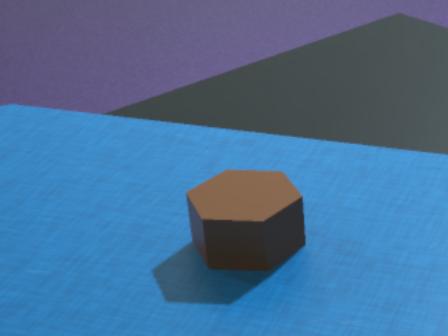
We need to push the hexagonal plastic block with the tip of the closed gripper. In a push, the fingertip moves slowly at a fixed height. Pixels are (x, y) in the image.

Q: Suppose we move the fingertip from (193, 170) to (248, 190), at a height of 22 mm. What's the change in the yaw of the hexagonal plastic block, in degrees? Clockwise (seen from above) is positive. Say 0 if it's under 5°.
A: 27
